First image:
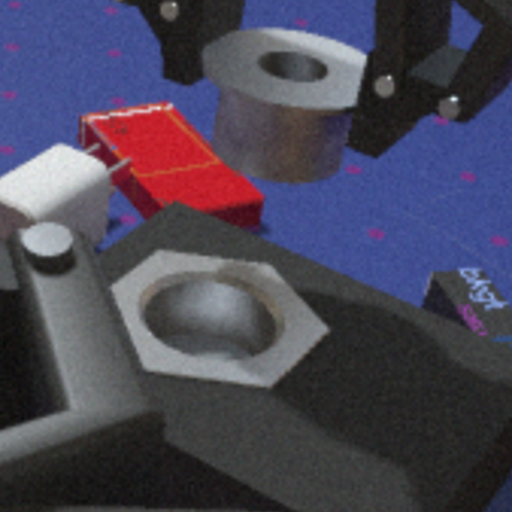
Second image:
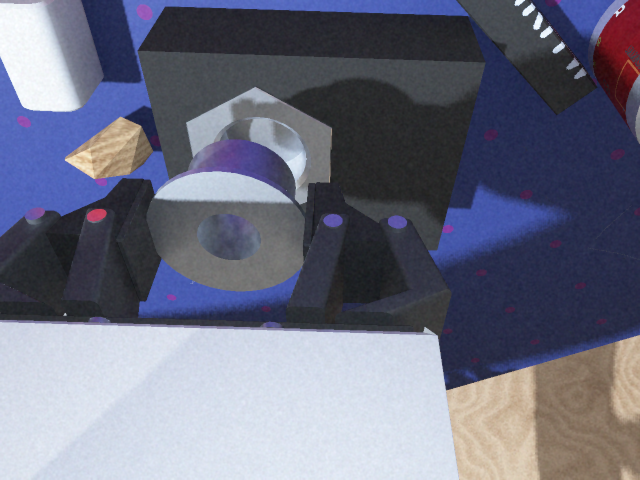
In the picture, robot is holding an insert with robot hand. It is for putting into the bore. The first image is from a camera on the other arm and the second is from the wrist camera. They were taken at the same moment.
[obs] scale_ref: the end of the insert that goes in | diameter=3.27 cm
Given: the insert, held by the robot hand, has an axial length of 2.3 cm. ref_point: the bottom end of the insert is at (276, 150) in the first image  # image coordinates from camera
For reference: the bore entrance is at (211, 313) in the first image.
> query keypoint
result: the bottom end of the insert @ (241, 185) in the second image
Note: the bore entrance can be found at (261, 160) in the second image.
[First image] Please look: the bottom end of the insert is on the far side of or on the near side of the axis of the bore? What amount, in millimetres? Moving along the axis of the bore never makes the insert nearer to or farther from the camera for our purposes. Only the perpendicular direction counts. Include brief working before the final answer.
The first image: leading end at (276, 150), bore at (211, 313)
The second image: leading end at (241, 185), bore at (261, 160)
Let g be the gap along the axis, d the offset away from the first image's camera, and s the offset to the right in the first image
s ≈ 8.9 mm
In the first image it looks 42.8 mm out along the axis: 0.81 g + 0.58 d - 0.01 s = 42.8
In the second image it looks 8.6 mm out along the axis: 0.61 g - 0.62 d - 0.49 s = 8.6
Solving: g = 39.8 mm, d = 18.3 mm
Answer: Far side, 18.3 mm
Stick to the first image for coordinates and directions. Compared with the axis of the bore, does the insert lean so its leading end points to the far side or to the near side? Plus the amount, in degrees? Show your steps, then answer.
If it were straight, the insert would be seen about 61° from end-on
It's seen about 63° from end-on
Its rear end leans 63 - 61 = 2° to the far side, so its leading end points to the near side
Answer: Near side, 2°
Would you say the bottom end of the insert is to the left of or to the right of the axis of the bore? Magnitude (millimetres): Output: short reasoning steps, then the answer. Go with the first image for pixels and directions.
Leading end at (276, 150), bore at (211, 313)
Gap along the axis ≈ 39.7 mm
Pushed straight in, it lands at (251, 280)
Its miss has a component of 34.1 px right
Scale that way ≈ 3.84 px/mm
Offset = 34.1 / 3.84 = 8.9 mm
Answer: Right, 8.9 mm
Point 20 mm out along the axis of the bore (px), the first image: (221, 249)
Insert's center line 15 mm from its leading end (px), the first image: (287, 96)
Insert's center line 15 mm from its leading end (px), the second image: (233, 218)
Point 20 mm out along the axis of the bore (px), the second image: (254, 194)
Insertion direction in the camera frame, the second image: [0.04, -0.71, 0.70]
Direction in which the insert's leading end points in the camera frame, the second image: [0.04, -0.69, 0.72]
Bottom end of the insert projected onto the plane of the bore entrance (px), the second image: (258, 114)
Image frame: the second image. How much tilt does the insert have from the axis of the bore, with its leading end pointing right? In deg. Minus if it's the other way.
0
